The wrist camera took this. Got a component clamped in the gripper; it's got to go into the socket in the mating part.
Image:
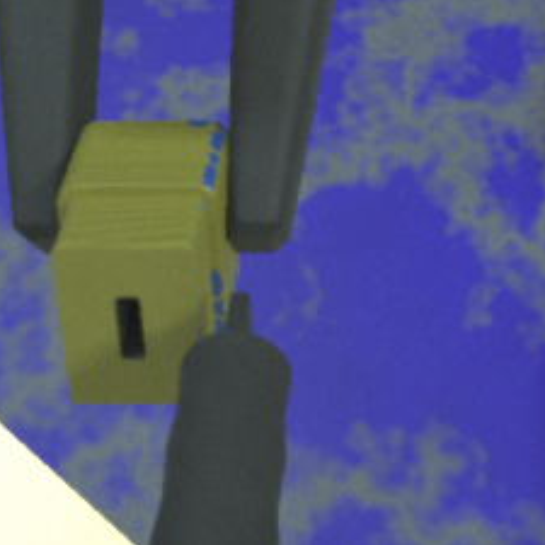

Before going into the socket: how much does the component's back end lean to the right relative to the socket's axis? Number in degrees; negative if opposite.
1
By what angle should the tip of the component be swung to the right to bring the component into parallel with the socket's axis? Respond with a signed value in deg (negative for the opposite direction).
1
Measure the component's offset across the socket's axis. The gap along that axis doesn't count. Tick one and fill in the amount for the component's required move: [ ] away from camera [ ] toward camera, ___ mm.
Away from camera, 4 mm
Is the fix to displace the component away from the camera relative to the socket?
Yes
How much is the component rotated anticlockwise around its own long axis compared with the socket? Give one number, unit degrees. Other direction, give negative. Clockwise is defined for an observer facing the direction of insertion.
1
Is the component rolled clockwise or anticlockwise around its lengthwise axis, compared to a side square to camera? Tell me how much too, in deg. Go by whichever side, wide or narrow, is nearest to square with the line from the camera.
anticlockwise, 10°
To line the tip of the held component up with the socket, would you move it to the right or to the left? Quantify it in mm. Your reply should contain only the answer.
left, 12 mm
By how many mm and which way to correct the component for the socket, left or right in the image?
12 mm left
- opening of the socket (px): (130, 328)
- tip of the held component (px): (242, 319)
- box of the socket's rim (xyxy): [113, 296, 146, 359]
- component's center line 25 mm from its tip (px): (220, 498)
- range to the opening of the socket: 16.7 cm
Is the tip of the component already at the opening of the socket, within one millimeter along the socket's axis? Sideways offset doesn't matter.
yes
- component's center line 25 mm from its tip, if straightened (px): (217, 494)
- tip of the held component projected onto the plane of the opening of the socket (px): (242, 318)
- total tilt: 1°
